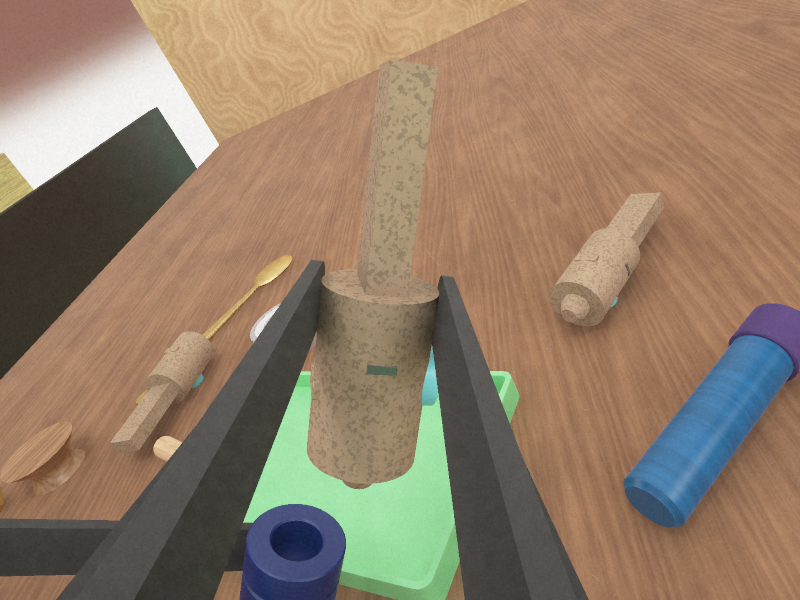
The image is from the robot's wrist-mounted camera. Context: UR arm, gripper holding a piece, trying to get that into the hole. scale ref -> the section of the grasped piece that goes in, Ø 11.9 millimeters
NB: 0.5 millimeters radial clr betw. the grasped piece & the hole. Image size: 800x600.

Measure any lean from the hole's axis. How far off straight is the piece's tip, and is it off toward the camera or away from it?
6°, toward the camera

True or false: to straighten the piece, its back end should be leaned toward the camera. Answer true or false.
true

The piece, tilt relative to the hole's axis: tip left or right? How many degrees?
right, 4 degrees

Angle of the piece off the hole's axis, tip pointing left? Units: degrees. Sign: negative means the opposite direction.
-4

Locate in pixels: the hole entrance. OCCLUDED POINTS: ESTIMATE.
[297, 538]

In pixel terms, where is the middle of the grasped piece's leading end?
[357, 479]

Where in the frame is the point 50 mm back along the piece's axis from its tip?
[381, 277]

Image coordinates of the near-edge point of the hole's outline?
[292, 559]

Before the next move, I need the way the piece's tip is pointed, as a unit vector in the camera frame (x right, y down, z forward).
[-0.12, 0.95, 0.30]

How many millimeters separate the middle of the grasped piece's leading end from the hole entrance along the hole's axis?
21.6 mm

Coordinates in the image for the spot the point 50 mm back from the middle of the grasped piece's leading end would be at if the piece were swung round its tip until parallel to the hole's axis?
[397, 288]

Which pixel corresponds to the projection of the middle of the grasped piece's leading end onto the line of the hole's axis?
[308, 471]

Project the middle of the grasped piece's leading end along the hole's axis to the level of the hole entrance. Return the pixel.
[343, 547]
